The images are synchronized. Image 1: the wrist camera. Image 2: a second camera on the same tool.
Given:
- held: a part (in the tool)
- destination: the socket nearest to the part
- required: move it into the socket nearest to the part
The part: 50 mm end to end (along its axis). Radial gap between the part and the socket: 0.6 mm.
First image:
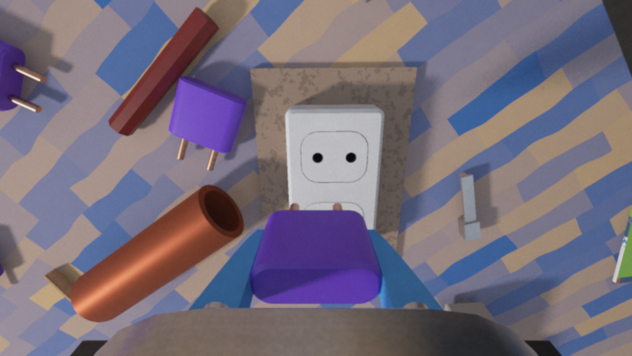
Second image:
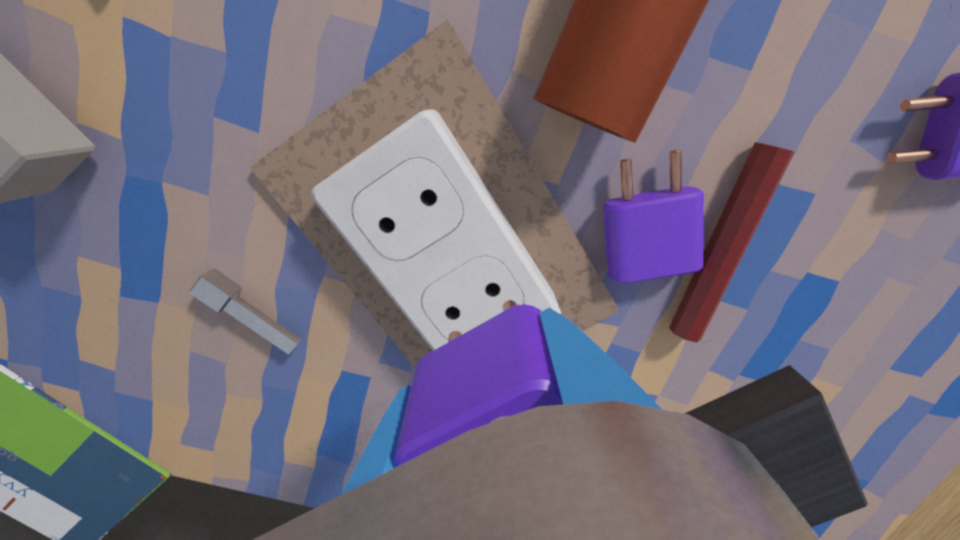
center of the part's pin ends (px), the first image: [315, 206]
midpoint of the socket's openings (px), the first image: [334, 157]
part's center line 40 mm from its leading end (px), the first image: [315, 264]
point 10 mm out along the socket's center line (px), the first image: [335, 163]
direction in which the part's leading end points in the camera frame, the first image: [0.00, -0.37, 0.93]
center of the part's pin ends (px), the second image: [482, 321]
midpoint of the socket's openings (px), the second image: [472, 301]
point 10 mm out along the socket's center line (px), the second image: [472, 313]
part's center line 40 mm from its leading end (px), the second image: [483, 411]
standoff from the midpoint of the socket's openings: 41.6 mm
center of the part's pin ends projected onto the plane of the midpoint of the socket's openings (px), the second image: [481, 269]
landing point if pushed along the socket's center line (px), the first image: [315, 173]

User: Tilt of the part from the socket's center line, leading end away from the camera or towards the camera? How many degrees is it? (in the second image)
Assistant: 0.0 degrees

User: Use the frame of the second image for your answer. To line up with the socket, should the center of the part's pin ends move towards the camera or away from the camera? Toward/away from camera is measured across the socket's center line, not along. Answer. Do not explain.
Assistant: away

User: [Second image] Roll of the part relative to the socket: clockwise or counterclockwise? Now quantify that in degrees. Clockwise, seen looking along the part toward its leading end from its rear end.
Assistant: clockwise, 0.4 degrees

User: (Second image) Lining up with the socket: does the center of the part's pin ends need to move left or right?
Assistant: left

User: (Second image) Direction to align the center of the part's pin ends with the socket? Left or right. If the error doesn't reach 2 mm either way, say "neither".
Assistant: left
